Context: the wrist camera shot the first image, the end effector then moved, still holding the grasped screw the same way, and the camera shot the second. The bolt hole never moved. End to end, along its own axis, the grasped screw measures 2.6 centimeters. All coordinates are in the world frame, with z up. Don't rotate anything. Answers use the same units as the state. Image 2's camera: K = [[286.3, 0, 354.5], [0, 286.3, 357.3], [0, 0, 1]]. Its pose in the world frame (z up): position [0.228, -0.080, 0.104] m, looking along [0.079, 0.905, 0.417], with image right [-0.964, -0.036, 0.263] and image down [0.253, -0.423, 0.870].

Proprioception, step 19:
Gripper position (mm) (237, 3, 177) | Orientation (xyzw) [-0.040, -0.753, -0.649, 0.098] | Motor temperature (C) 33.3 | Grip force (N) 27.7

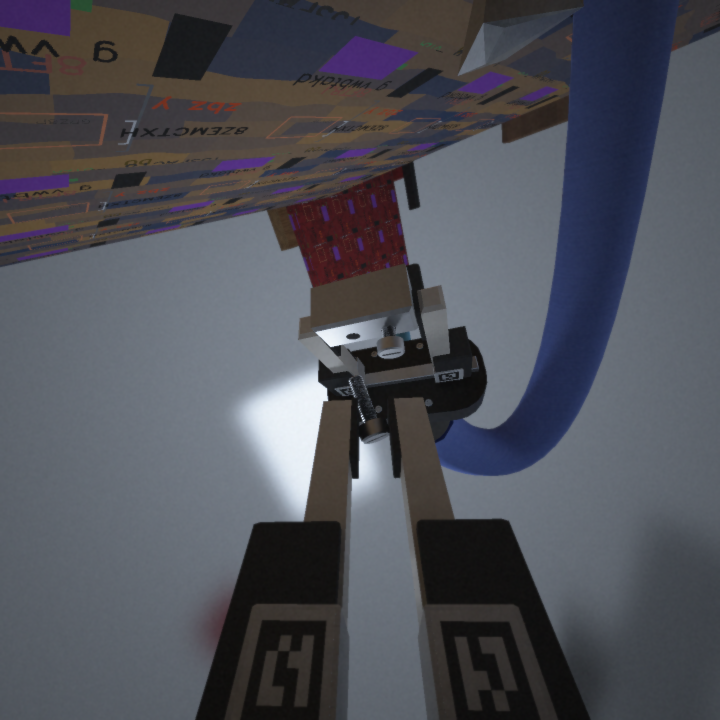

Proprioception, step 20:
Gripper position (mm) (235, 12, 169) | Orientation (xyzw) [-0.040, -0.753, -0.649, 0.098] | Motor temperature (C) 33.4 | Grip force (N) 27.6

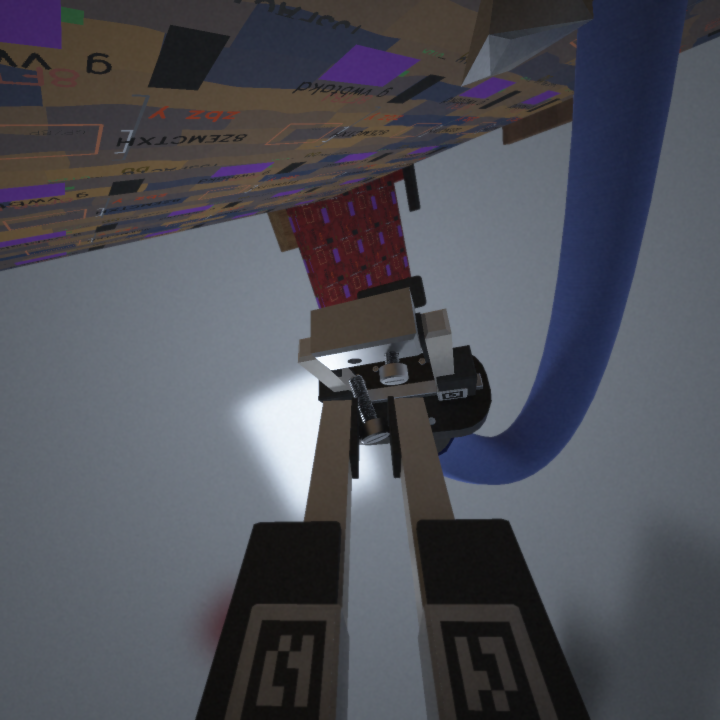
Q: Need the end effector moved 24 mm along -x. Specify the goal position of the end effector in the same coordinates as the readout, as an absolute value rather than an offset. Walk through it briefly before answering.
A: Now at (235, 12, 169)
Move by (-24, 0, 0)
x: 235 - 24 = 211
y: 12 + 0 = 12
z: 169 + 0 = 169
Answer: (211, 12, 169)
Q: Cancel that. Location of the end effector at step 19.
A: (237, 3, 177)
